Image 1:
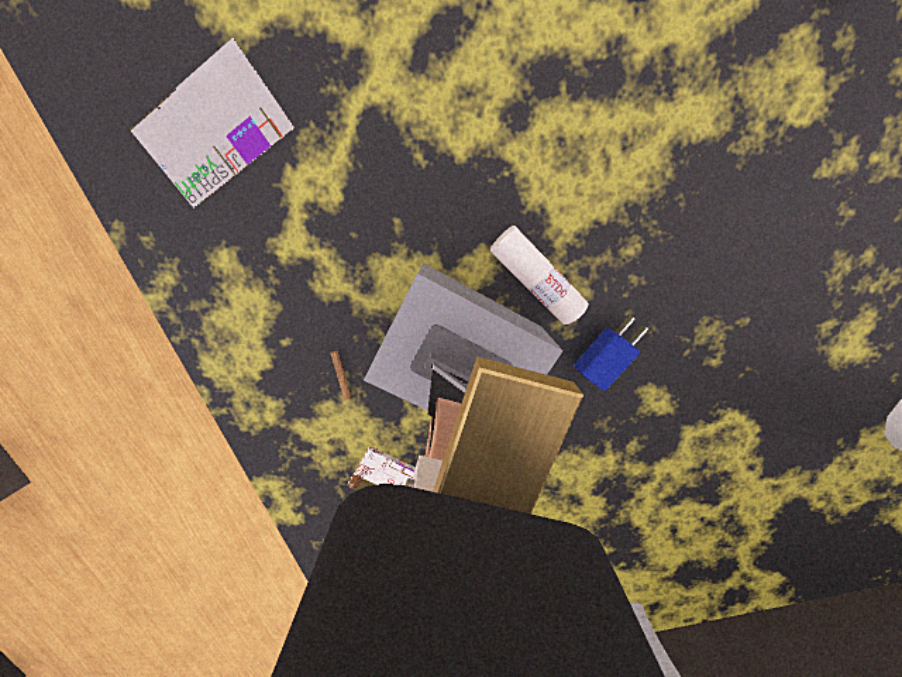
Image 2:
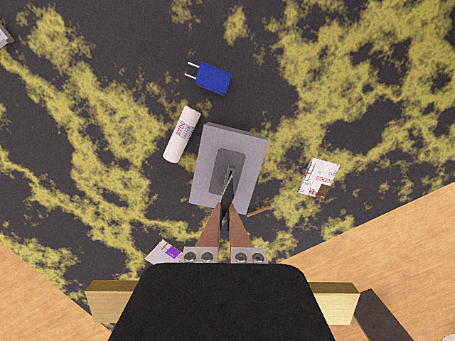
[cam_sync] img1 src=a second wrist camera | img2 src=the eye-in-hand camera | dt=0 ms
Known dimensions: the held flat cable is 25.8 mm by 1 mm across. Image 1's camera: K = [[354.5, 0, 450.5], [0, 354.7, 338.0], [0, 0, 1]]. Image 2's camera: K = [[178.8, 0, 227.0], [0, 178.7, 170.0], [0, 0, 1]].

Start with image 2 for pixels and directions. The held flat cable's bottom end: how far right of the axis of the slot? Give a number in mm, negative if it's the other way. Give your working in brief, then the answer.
Tip at [226, 184], slot at [228, 182]
Gap along the axis ≈ 4.7 mm
Pushed straight in, it lands at [226, 183]
Its miss has a component of 1.6 px left
Scale that way ≈ 0.91 px/mm
Offset = 1.6 / 0.91 = 1.8 mm
Answer: -1.8
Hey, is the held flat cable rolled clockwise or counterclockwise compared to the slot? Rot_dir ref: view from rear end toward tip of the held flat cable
clockwise
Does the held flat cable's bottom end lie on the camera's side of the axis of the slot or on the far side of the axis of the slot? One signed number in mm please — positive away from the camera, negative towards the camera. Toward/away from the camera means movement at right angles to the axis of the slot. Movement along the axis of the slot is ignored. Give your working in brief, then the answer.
Image 2: tip at [226, 184], slot at [228, 182]
Image 1: tip at [451, 376], slot at [453, 376]
Let g be the gap along the axis, d the offset away from image 2's camera, and s the offset to the right in image 2
s ≈ -1.7 mm
In image 2 it looks 2.8 mm out along the axis: 0.37 g + 0.93 d + 0.01 s = 2.8
In image 1 it looks 0.1 mm out along the axis: 0.41 g - 0.24 d + 0.88 s = 0.1
Solving: g = 4.6 mm, d = 1.2 mm
Answer: 1.2
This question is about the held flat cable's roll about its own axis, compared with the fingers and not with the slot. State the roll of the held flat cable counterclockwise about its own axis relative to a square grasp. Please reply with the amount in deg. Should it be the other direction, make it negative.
-23
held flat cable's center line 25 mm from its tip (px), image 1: [452, 397]
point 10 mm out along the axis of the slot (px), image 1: [453, 383]
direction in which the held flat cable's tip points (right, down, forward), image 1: [0.00, -0.31, 0.95]
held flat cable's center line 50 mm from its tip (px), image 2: [226, 208]
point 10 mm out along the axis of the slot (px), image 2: [228, 185]
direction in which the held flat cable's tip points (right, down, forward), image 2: [0.00, -0.31, 0.95]
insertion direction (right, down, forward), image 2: [0.00, -0.31, 0.95]
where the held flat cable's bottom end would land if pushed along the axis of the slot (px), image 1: [451, 372]
